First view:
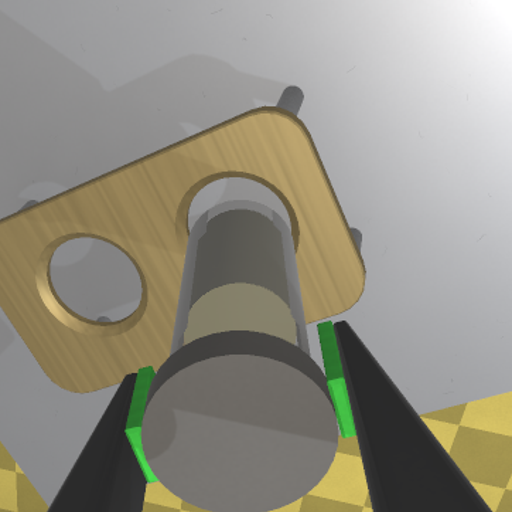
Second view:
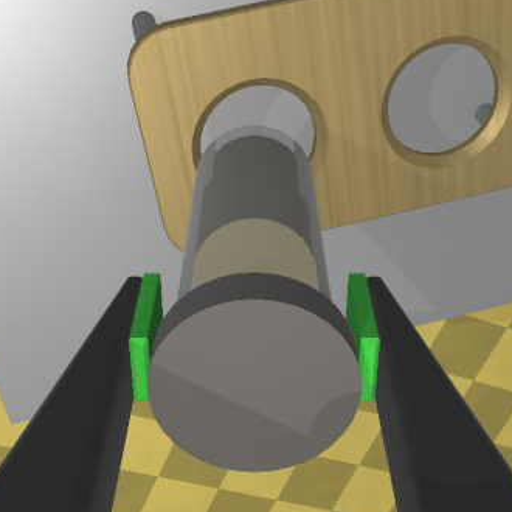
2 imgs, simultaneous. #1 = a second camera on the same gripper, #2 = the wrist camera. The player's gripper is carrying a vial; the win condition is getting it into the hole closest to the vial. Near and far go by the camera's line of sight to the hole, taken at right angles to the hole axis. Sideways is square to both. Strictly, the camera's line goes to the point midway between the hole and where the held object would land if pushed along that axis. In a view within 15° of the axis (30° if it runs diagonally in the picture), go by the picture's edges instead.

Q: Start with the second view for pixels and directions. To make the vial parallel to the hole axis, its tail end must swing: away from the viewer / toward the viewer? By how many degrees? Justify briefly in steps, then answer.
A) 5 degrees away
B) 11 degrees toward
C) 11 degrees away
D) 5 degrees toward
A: Leading end at (254, 178)
50 mm back along its center line: (254, 330)
If it were straight, that would be at (322, 329)
The difference has a component of 24.6 px toward the viewer
At about 6.14 px/mm, that's 24.6 / 6.14 = 4.0 mm
Its tail end leans asin(4.0 / 50) = 5° that way, so its leading end points away from the viewer
Answer: A

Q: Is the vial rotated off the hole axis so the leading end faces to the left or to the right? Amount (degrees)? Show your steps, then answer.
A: Leading end at (254, 178)
50 mm back along its center line: (254, 330)
If it were straight, that would be at (322, 329)
The difference has a component of 61.1 px to the left
At about 7.54 px/mm, that's 61.1 / 7.54 = 8.1 mm
Its tail end leans asin(8.1 / 50) = 9° that way, so its leading end points to the right
Answer: 9 degrees right

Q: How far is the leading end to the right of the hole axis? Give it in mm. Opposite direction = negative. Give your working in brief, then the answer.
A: Leading end at (254, 178), hole at (260, 146)
Gap along the axis ≈ 12.5 mm
Pushed straight in, it lands at (242, 153)
Its miss has a component of 19.1 px to the left
Scale that way ≈ 5.13 px/mm
Offset = 19.1 / 5.13 = 3.7 mm
Answer: -3.7
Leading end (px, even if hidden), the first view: (240, 249)
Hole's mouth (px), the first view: (236, 232)
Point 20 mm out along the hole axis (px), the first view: (217, 274)
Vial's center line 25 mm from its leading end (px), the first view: (240, 306)
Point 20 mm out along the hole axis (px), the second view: (282, 188)
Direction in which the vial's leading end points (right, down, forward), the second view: [0.00, -0.50, 0.87]
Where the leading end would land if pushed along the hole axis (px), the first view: (250, 224)

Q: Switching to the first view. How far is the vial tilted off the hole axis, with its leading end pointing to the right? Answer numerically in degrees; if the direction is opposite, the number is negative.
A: -8

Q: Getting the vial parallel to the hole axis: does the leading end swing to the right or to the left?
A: Right
